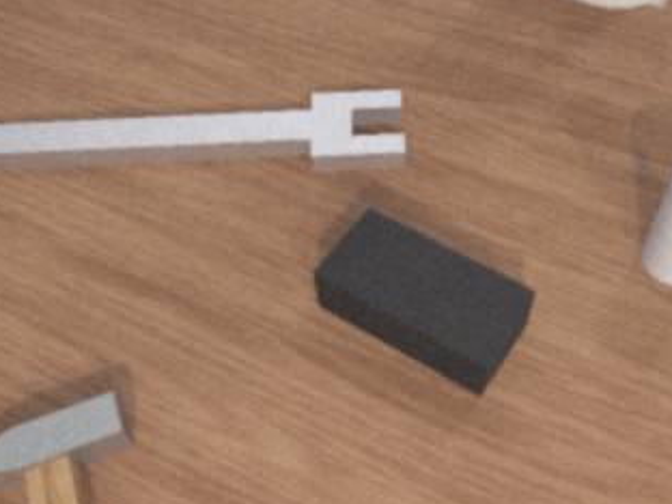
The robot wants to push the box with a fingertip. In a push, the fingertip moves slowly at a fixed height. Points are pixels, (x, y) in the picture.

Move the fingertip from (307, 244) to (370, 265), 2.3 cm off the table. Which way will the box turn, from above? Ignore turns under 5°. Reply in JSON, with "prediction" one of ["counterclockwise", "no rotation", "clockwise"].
{"prediction": "no rotation"}
